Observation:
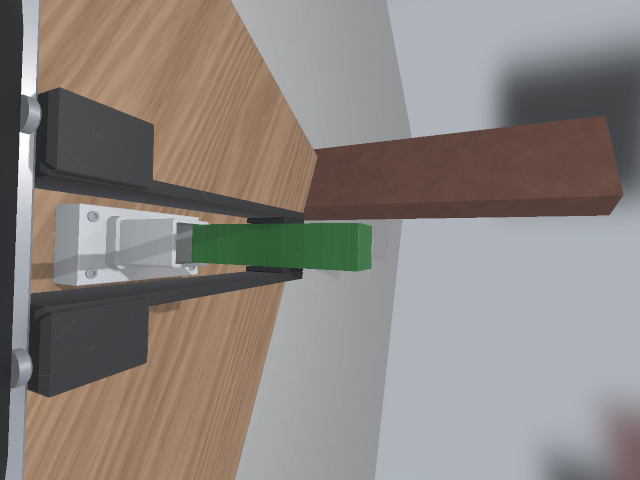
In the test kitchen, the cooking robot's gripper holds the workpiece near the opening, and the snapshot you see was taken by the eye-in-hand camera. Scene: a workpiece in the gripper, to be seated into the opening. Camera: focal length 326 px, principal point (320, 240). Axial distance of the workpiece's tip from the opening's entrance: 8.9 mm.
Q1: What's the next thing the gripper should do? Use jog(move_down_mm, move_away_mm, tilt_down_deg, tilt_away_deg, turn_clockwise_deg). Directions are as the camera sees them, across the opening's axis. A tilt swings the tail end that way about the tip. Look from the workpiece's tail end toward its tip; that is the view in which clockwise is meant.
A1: jog(0.0, 0.6, 0, 0, 0)
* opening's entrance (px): (192, 243)
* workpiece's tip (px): (205, 243)
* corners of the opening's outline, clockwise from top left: (176, 222), (207, 225), (206, 262), (175, 264)
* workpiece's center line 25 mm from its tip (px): (250, 244)
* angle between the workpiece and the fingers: 90°
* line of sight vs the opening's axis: 44°
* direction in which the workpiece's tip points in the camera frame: [-0.91, -0.01, 0.41]
